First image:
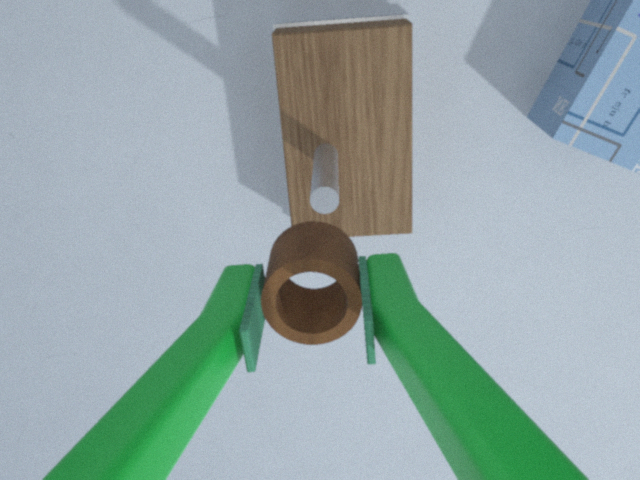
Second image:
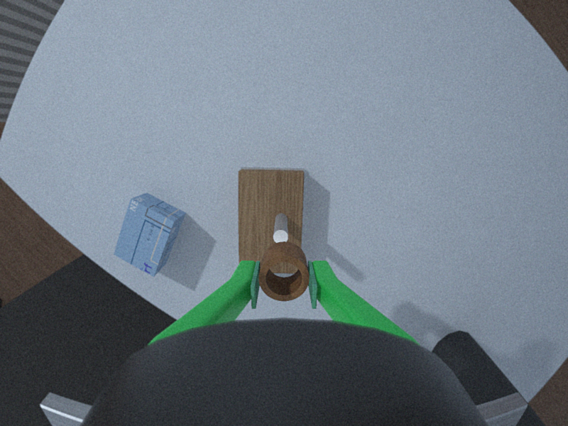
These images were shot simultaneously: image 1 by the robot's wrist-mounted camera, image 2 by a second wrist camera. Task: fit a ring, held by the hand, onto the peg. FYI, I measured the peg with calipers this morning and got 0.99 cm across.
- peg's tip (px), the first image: (324,200)
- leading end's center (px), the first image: (313,261)
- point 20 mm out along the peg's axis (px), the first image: (323,225)
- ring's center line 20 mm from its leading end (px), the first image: (311,301)
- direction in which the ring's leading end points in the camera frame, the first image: [0.02, -0.44, 0.90]
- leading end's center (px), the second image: (284,262)
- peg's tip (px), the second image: (280,237)
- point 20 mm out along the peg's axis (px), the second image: (280,246)
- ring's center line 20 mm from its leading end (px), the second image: (283,278)
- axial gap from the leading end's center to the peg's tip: 44.1 mm
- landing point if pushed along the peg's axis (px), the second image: (284,238)
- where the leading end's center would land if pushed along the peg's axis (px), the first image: (317,199)
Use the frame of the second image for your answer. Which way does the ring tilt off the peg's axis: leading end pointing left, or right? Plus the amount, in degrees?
0 deg
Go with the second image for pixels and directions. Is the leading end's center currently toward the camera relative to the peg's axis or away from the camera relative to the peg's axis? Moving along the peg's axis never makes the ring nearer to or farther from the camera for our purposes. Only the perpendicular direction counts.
away
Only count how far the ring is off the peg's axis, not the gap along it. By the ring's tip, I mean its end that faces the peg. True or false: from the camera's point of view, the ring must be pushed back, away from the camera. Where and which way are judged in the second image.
False
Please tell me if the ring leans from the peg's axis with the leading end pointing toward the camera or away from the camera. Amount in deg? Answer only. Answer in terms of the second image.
0 deg
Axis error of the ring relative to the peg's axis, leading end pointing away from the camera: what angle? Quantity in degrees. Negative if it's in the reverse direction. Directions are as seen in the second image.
0
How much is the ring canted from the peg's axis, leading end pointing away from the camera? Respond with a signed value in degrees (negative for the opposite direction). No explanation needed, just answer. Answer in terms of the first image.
0
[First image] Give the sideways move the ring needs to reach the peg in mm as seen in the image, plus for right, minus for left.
+2.4 mm
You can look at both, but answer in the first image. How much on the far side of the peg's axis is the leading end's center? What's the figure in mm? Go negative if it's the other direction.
-0.4
